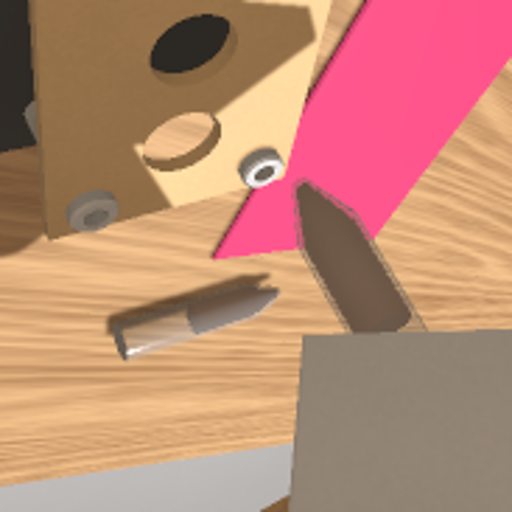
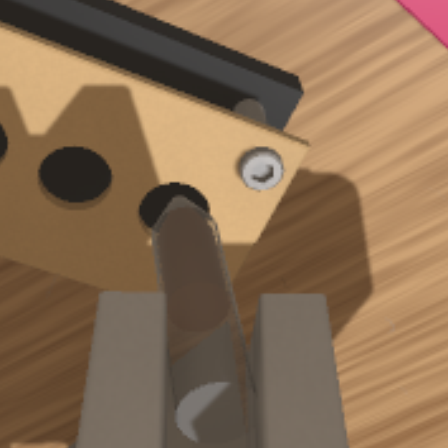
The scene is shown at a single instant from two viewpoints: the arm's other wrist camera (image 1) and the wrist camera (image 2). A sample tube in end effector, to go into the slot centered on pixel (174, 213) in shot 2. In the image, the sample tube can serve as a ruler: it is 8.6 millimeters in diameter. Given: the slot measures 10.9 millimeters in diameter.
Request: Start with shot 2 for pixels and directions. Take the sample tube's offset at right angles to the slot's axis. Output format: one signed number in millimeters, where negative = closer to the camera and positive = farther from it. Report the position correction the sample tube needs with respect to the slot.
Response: 10.2
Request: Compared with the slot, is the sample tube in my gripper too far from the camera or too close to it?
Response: It's too close to the camera.
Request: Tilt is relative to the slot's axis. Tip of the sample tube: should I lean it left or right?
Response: Right.
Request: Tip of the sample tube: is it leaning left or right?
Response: Left.
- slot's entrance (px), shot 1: (182, 142)
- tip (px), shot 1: (299, 182)
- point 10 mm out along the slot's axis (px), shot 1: (215, 200)
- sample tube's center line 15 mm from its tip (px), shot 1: (355, 278)
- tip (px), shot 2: (179, 202)
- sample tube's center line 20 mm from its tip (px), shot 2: (196, 294)
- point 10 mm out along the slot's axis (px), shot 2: (176, 251)
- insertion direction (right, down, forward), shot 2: [-0.07, -0.54, 0.84]
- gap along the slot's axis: 13.5 mm
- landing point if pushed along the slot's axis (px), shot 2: (175, 154)
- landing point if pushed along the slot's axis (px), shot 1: (252, 107)
